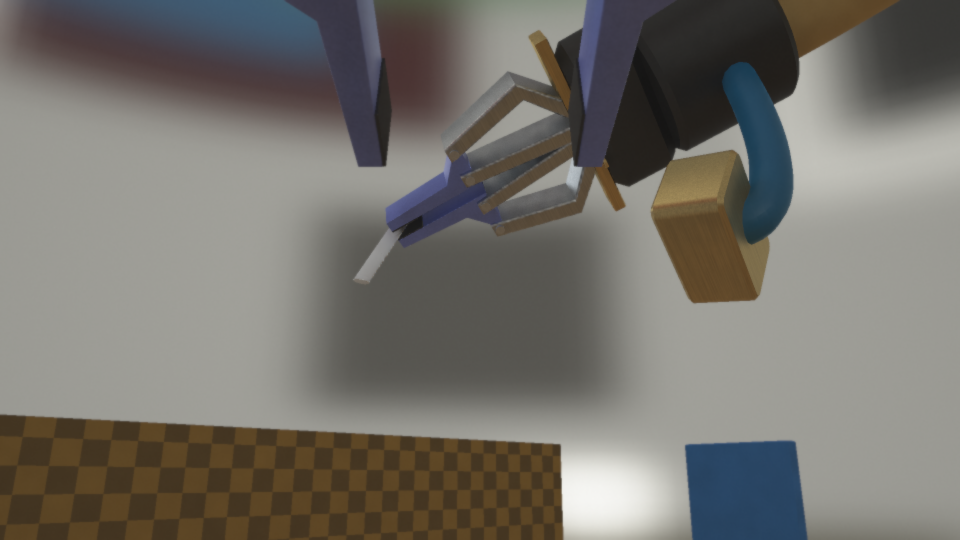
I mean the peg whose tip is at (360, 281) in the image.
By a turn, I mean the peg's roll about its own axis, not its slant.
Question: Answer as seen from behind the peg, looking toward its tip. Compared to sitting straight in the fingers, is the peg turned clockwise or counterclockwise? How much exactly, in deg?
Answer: Counterclockwise, 23.3°
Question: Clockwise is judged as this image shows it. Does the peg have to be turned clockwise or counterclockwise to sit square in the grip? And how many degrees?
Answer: Counterclockwise, 23.3°
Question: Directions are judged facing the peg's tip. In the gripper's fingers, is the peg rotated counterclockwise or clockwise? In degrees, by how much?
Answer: Clockwise, 23.3°
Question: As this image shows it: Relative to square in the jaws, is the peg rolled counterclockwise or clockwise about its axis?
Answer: Clockwise
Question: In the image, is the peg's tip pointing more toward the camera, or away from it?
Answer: Toward
